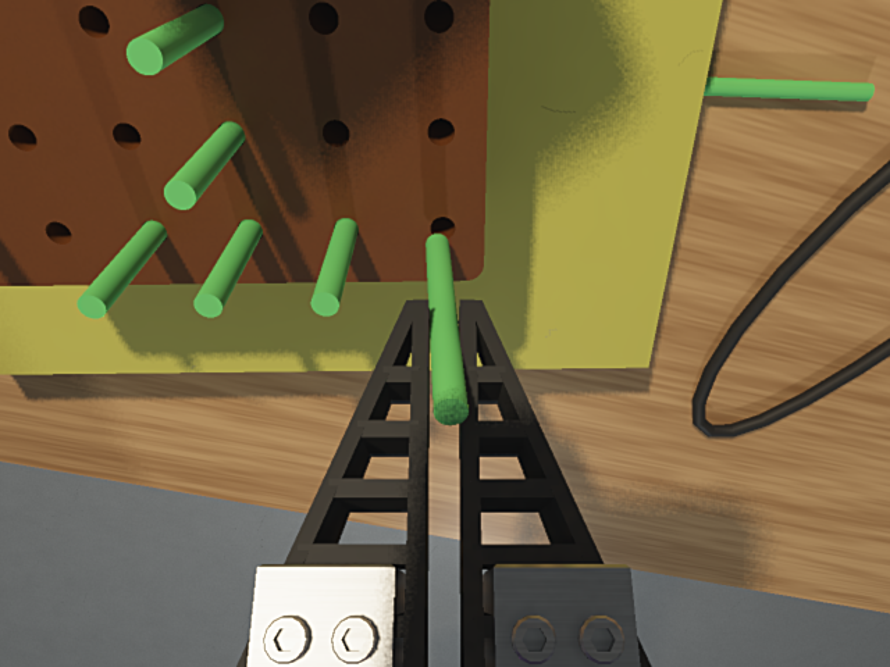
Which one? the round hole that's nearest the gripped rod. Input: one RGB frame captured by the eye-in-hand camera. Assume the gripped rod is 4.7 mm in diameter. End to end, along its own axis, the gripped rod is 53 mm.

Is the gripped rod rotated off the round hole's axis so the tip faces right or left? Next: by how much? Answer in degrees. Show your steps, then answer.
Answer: Tip at (437, 244)
50 mm back along its center line: (449, 399)
If it were straight, that would be at (434, 406)
The difference has a component of 15.8 px right
At about 7.22 px/mm, that's 15.8 / 7.22 = 2.2 mm
Its rear end leans asin(2.2 / 50) = 3° that way, so its tip points left
So: Left, 3°
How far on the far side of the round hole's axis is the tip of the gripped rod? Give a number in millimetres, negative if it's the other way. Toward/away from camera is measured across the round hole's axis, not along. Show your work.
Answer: Tip at (437, 244), round hole at (442, 228)
Gap along the axis ≈ 3.0 mm
Pushed straight in, it lands at (437, 238)
Its miss has a component of 9.7 px farther from the camera
Scale that way ≈ 4.45 px/mm
Offset = 9.7 / 4.45 = 2.2 mm
So: 2.2
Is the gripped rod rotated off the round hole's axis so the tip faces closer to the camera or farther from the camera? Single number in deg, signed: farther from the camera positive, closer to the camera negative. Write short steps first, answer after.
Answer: Tip at (437, 244)
50 mm back along its center line: (449, 399)
If it were straight, that would be at (434, 406)
The difference has a component of 7.3 px closer to the camera
At about 5.53 px/mm, that's 7.3 / 5.53 = 1.3 mm
Its rear end leans asin(1.3 / 50) = 1° that way, so its tip points farther from the camera
So: 1
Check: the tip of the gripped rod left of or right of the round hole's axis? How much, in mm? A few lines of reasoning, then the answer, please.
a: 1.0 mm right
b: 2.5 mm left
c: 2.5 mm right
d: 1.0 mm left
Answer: Tip at (437, 244), round hole at (442, 228)
Gap along the axis ≈ 3.0 mm
Pushed straight in, it lands at (437, 238)
Its miss has a component of 5.1 px left
Scale that way ≈ 4.89 px/mm
Offset = 5.1 / 4.89 = 1.0 mm
So: d
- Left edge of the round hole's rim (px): (430, 228)
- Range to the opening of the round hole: 13.6 cm
